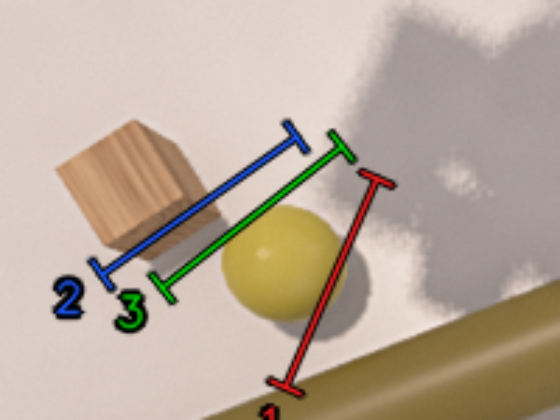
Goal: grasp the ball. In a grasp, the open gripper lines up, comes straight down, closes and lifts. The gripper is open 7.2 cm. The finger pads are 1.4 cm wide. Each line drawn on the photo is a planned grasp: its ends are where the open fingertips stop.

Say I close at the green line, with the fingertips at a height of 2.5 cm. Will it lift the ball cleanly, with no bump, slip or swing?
No
